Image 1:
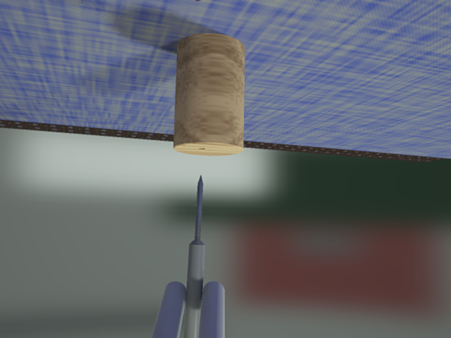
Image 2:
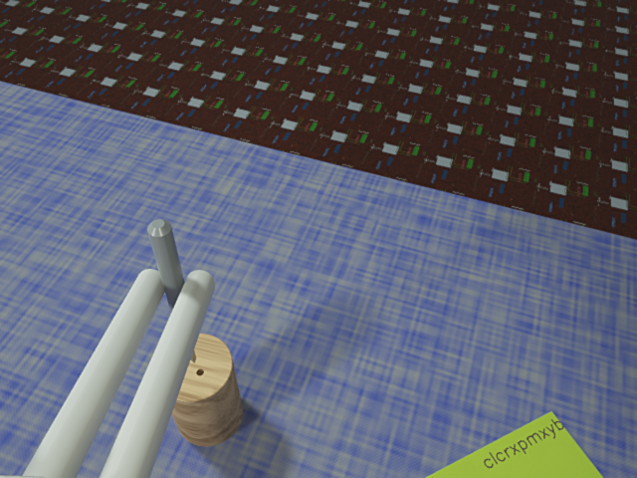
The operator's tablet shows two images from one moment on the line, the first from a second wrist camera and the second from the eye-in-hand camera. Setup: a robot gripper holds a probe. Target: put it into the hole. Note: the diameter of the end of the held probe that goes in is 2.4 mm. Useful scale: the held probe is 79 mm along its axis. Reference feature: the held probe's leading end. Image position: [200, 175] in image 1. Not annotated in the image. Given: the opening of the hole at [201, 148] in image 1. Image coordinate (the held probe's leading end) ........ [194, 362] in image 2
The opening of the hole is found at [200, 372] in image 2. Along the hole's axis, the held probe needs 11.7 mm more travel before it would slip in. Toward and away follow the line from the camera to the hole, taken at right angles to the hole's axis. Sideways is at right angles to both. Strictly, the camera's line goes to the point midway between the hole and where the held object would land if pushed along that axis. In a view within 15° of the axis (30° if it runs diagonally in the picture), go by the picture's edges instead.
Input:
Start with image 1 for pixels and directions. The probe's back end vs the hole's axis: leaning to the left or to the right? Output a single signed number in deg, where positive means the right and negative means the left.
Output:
-2

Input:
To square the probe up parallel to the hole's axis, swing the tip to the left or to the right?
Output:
Left

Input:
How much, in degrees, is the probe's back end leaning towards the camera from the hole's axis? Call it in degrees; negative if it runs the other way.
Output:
0

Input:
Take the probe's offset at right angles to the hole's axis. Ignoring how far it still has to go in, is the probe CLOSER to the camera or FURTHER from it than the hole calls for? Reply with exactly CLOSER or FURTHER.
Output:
CLOSER

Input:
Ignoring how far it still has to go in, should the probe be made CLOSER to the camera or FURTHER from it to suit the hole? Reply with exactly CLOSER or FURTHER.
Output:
FURTHER
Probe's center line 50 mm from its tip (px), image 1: [194, 297]
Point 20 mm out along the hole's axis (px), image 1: [200, 195]
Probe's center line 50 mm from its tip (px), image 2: [174, 286]
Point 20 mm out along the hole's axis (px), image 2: [192, 347]
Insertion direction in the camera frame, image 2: [-0.01, 0.65, 0.76]
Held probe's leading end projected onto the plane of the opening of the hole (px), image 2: [199, 377]
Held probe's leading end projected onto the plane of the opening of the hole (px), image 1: [201, 147]
